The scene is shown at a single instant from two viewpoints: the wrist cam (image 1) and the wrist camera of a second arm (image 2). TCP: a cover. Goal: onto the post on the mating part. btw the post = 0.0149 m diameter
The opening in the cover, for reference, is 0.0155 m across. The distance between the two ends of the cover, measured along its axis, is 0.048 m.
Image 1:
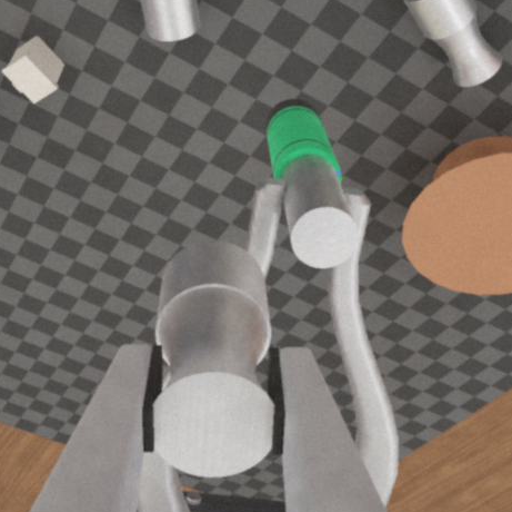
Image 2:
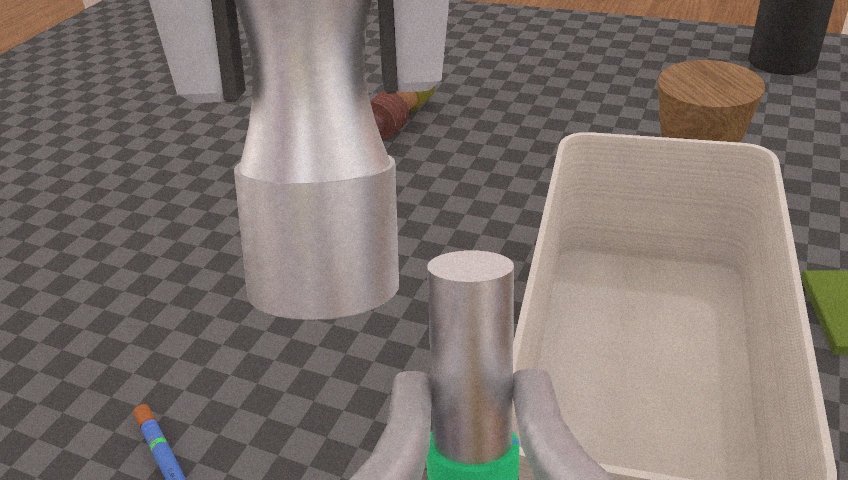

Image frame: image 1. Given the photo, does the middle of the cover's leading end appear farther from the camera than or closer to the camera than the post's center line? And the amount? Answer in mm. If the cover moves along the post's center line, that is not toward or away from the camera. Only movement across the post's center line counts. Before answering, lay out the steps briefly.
Image 1: leading end at (213, 286), post at (324, 238)
Image 2: leading end at (324, 289), post at (470, 265)
Let g be the gap along the axis, d the offset away from image 1's camera, and s the offset to the right in image 1
s ≈ -26.0 mm
In image 1 it looks 3.8 mm out along the axis: 0.45 g + 0.88 d + 0.15 s = 3.8
In image 2 it looks -3.4 mm out along the axis: 0.93 g - 0.35 d + 0.1 s = -3.4
Solving: g = 2.0 mm, d = 7.7 mm
Answer: 7.7 mm farther
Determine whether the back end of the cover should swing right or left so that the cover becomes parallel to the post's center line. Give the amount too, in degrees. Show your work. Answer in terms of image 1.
Leading end at (213, 286)
30 mm back along its center line: (213, 364)
If it were straight, that would be at (211, 364)
The difference has a component of 2.1 px right
At about 5.28 px/mm, that's 2.1 / 5.28 = 0.4 mm
Its back end leans asin(0.4 / 30) = 1° that way, so its leading end points left
Answer: 1° left
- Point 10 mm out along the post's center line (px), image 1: (330, 258)
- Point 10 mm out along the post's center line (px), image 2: (469, 209)
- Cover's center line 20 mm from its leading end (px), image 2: (315, 162)
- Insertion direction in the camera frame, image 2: [0.03, 0.94, 0.33]
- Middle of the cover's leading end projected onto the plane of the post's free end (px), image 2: (325, 301)
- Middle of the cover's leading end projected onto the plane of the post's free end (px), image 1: (213, 282)
